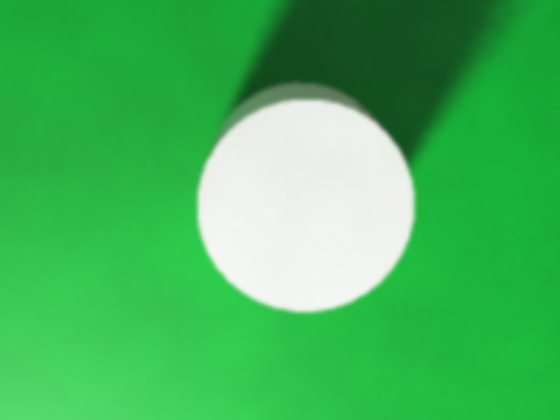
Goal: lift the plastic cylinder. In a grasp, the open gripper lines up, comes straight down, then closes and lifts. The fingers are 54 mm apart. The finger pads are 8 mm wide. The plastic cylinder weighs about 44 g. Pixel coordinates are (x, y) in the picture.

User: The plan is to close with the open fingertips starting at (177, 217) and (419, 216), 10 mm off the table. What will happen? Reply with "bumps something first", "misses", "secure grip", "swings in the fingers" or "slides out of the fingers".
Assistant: secure grip
